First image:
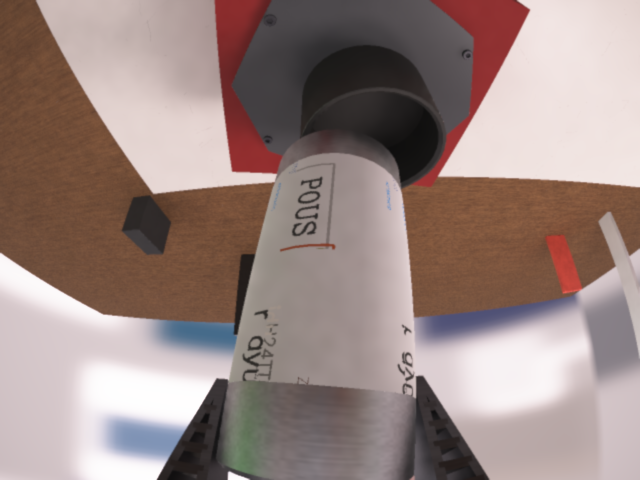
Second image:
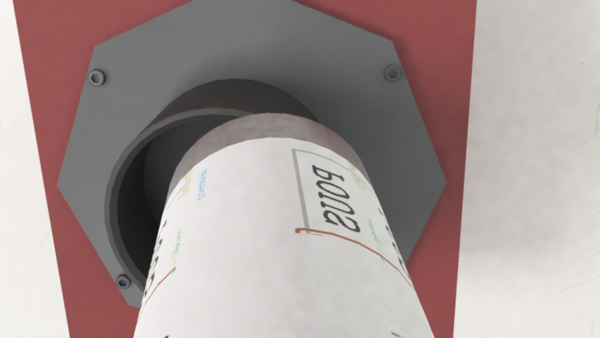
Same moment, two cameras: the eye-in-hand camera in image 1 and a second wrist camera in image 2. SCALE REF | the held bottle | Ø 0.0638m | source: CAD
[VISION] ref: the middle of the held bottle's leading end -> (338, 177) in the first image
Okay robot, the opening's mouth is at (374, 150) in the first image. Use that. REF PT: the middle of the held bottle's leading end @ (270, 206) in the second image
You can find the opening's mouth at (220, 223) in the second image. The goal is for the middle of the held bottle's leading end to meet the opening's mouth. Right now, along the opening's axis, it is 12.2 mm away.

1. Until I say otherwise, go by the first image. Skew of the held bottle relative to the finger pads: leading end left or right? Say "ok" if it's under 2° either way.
right
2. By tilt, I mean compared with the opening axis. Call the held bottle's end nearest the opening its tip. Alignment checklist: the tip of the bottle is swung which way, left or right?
right
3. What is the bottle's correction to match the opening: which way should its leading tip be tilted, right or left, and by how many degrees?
Left, 4 degrees
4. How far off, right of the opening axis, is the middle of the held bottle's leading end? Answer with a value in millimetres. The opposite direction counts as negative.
-21.1
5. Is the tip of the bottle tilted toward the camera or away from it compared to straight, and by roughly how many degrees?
Away from the camera, 8°
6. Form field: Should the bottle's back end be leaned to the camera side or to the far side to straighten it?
The back end should be leaned 8° to the far side.
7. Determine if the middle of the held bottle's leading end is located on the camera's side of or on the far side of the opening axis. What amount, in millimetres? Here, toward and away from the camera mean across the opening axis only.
5.3 mm to the far side
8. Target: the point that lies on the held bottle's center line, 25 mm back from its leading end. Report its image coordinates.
(336, 212)
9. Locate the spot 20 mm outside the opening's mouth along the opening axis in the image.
(379, 177)
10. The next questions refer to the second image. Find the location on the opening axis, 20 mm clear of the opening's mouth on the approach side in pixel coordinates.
(210, 250)
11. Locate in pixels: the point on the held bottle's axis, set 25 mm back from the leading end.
(274, 249)
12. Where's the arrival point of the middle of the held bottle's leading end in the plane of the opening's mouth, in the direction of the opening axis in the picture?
(273, 192)
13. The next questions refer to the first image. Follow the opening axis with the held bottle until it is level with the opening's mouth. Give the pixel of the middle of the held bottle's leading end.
(337, 161)
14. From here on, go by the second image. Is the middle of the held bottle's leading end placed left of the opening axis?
no
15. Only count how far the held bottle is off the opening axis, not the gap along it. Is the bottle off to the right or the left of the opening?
It's off to the right.
